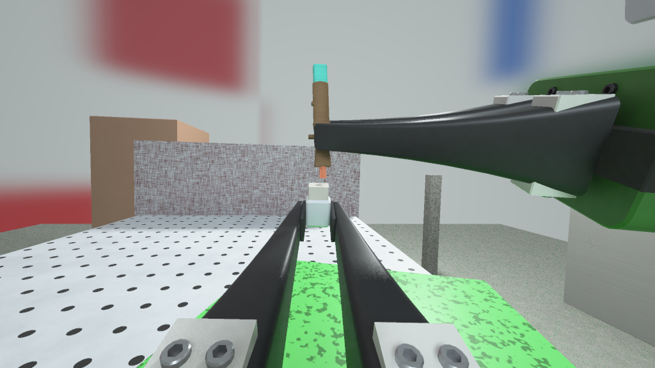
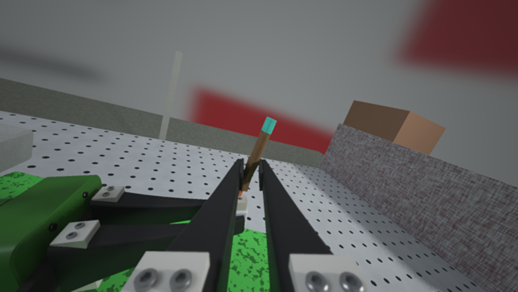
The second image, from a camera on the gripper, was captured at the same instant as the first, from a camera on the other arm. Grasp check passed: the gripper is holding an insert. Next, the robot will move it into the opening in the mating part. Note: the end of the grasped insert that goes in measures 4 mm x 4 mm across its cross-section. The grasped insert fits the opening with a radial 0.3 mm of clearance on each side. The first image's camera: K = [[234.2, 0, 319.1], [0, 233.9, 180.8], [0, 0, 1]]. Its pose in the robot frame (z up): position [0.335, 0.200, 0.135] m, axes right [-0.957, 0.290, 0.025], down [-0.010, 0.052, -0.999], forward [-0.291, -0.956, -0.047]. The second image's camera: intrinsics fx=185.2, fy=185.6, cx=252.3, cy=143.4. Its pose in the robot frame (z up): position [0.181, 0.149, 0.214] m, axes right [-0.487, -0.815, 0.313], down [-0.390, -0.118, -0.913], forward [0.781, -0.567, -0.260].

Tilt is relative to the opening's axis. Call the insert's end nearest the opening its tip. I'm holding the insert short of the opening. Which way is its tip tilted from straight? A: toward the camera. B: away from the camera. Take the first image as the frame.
A
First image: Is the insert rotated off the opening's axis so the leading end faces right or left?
right
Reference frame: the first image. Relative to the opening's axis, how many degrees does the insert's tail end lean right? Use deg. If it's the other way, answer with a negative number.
-3
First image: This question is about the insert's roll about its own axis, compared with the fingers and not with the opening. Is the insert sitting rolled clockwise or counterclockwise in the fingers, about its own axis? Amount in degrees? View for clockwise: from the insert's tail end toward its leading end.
Can't tell exactly from this view: probably between 12 degrees clockwise and 40 degrees counterclockwise. I'd look again from closer, or from another side.
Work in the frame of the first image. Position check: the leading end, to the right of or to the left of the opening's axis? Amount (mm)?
2.5 mm right
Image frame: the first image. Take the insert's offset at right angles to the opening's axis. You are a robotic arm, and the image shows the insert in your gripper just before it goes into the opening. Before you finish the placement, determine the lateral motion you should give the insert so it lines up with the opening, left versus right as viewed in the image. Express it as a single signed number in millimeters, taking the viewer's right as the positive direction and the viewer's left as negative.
-2.5 mm
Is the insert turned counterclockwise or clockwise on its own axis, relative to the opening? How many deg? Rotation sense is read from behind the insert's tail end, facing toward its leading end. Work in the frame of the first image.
Hard to tell from this view: somewhere between 16 degrees clockwise and 36 degrees counterclockwise. I'd look again from closer, or from another side.
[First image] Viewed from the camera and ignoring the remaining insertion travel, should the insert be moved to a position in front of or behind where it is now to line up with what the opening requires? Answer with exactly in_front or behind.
behind
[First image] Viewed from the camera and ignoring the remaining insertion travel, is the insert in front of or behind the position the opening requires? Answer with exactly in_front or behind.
in_front
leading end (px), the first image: (322, 178)
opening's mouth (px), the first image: (318, 184)
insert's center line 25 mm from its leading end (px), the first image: (321, 137)
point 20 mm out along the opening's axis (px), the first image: (319, 152)
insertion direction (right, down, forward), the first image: [-0.02, 0.98, 0.21]
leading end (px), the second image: (238, 195)
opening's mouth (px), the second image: (239, 198)
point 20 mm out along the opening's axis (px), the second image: (243, 177)
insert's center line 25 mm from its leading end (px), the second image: (250, 169)
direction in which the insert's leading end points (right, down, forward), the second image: [-0.38, 0.91, 0.18]
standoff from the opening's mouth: 4.8 mm
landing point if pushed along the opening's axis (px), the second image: (237, 200)
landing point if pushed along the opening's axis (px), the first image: (322, 185)
